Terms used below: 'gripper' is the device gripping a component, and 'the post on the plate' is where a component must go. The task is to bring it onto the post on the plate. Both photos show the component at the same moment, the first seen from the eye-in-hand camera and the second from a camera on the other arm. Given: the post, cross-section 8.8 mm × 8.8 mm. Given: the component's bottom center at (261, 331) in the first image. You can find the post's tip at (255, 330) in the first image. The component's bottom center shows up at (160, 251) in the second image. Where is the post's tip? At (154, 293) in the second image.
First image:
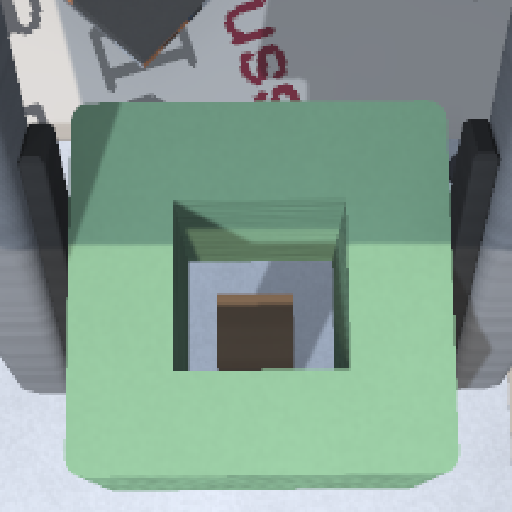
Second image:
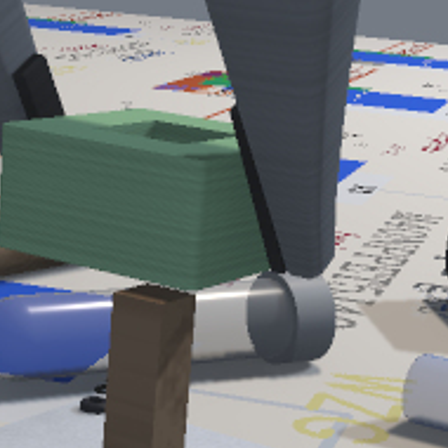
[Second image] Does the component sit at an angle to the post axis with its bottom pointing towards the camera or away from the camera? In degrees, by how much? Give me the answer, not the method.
Away, 0.2°
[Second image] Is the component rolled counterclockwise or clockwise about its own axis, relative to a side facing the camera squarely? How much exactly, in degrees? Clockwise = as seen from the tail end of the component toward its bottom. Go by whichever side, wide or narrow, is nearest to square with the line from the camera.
Clockwise, 34.1°
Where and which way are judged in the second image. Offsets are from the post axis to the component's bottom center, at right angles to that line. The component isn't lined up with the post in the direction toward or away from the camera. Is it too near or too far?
Too far
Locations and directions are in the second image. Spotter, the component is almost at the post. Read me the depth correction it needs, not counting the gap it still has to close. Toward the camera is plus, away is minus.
+2 mm
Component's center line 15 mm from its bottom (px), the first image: (260, 292)
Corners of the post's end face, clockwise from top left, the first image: (217, 294), (292, 293), (293, 367), (217, 368)
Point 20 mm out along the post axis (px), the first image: (254, 279)
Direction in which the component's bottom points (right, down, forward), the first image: [-0.01, 0.13, 0.99]
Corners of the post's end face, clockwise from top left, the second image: (112, 292), (147, 283), (196, 294), (162, 304)
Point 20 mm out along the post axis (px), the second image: (164, 157)
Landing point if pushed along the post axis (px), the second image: (157, 290)
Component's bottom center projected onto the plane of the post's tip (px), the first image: (261, 343)
